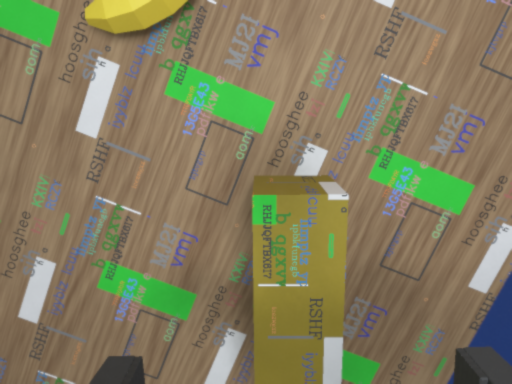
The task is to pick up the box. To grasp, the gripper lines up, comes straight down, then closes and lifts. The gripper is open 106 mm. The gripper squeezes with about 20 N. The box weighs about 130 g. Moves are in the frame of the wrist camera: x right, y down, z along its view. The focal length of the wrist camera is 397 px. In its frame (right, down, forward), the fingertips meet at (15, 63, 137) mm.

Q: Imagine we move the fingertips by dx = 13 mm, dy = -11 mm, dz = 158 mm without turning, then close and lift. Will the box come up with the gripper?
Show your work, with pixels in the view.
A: Open fingertips: (222, 264) and (365, 260)
Their height above the table: 26 mm
Way in: clear.
The fingers overlap it by 45 mm from their tips.
Width at the pads: 57 mm
Once gripped, the pads press on it head-on.
Weight: about 130 g
Center of mass: (294, 271), 3 mm horizontally from the middle of where it's gripped
The pads can hold that.
Answer: Yes.

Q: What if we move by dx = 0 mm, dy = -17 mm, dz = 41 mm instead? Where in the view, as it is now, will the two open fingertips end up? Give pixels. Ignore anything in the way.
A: (170, 297) and (408, 291)
